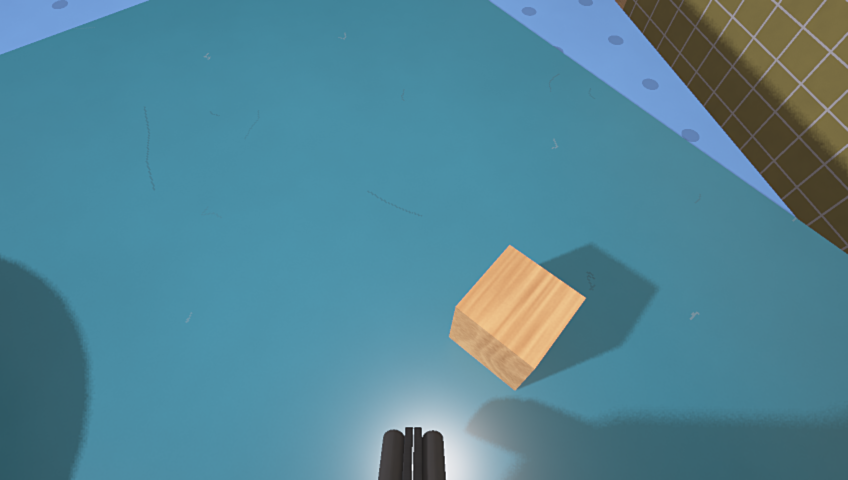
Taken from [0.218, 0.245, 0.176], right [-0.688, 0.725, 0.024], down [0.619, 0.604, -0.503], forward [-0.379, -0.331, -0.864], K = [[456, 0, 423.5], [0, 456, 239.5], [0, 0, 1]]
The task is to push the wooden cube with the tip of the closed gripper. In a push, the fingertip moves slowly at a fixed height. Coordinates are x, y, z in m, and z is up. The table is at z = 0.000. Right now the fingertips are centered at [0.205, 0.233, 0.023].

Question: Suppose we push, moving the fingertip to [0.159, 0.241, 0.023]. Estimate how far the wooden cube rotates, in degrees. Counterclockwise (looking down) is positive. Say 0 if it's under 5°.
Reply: 23
